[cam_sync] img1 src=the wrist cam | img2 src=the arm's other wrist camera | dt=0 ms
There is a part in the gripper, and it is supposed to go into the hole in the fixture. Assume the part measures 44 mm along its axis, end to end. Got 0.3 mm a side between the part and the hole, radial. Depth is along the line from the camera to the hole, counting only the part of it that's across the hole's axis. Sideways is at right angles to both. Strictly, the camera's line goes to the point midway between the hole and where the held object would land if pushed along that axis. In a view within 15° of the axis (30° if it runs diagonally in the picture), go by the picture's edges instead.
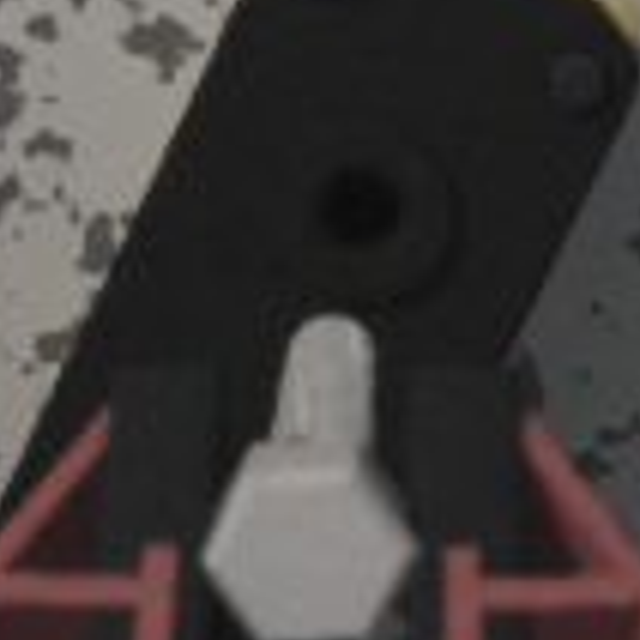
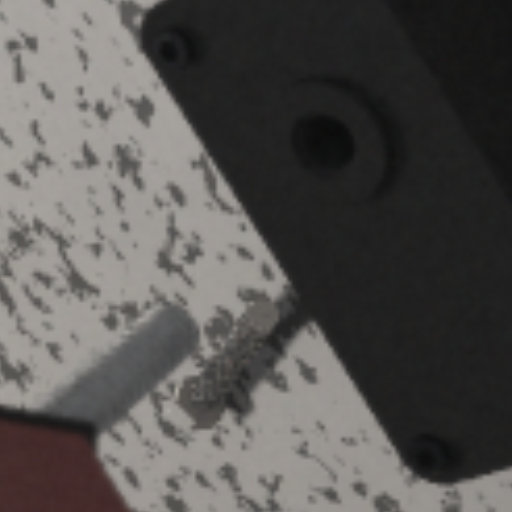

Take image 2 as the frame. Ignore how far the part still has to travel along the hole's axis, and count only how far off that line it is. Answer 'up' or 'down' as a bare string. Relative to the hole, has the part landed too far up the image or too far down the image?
down
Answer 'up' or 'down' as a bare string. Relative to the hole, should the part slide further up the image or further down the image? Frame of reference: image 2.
up
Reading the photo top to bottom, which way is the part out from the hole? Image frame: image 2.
Toward the bottom
